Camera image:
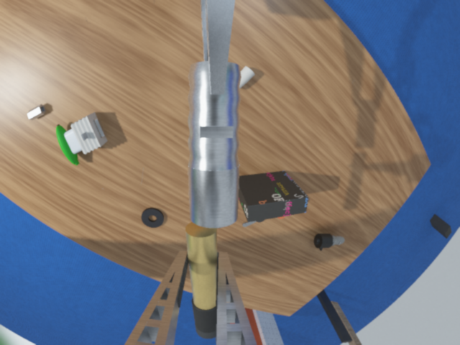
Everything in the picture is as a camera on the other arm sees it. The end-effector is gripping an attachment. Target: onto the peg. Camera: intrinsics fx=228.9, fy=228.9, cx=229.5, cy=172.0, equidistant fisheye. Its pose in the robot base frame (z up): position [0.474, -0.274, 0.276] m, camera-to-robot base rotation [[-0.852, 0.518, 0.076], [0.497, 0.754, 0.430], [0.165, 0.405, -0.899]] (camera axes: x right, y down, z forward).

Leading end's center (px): x=213, y=216
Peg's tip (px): x=201, y=228
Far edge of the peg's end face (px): x=201, y=220
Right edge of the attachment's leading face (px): x=237, y=216
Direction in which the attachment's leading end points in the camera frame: [-0.02, 0.96, 0.27]
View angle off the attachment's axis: 63°
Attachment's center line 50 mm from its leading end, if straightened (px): x=213, y=104
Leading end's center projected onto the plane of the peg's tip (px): x=214, y=229
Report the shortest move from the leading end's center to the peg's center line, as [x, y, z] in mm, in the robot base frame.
[5.2, -3.1, -1.5]
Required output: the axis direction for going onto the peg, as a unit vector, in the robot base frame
[0.53, 0.85, 0.08]
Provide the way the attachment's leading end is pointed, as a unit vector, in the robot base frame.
[0.54, 0.83, 0.15]
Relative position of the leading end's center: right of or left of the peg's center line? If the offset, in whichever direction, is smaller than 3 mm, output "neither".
Right
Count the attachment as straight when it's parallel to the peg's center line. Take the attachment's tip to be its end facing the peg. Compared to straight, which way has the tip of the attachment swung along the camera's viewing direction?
Toward the camera
